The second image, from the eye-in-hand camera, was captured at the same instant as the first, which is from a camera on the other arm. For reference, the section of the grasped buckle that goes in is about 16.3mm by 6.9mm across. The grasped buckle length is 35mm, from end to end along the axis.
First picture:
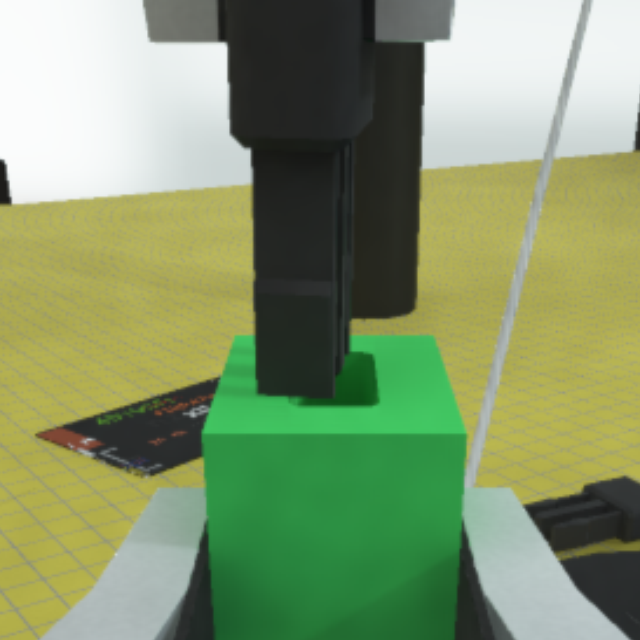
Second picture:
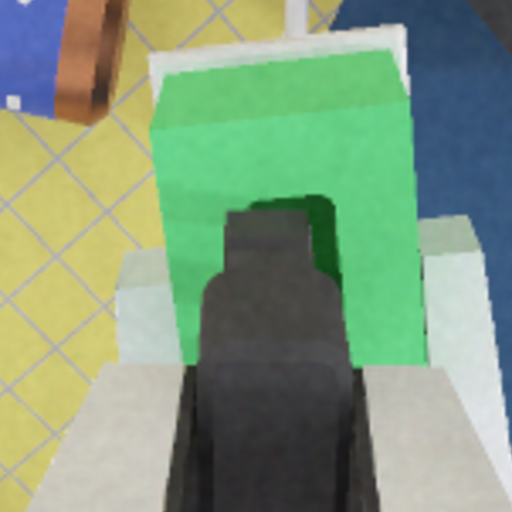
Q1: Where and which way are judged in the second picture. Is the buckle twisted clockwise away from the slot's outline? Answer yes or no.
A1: Yes
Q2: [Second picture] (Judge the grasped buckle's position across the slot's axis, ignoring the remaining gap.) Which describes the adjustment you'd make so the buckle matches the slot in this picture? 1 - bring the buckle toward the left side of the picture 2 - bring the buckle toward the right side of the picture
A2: 2
